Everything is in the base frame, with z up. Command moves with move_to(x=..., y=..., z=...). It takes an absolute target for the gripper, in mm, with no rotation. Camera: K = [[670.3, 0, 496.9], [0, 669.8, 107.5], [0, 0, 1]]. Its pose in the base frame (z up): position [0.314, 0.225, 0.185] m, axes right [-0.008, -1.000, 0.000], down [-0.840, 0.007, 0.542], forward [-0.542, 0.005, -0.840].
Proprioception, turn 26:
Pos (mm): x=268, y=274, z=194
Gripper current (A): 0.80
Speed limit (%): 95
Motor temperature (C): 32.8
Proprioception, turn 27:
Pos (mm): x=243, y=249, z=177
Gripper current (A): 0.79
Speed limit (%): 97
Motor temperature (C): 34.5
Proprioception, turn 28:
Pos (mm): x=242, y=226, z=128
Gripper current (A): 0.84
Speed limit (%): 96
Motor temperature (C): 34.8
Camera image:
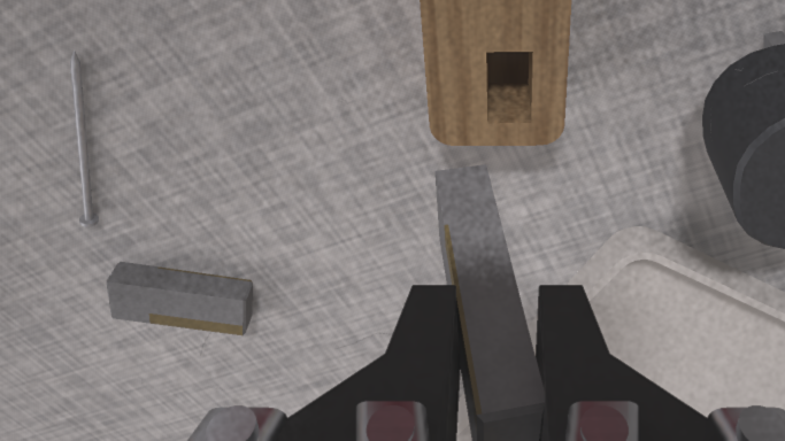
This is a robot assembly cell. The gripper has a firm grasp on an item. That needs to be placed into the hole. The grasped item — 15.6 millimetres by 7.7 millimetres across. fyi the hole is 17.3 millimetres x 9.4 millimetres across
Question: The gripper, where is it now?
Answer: x=242, y=226, z=128
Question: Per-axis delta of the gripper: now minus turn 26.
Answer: x=-26, y=-48, z=-66
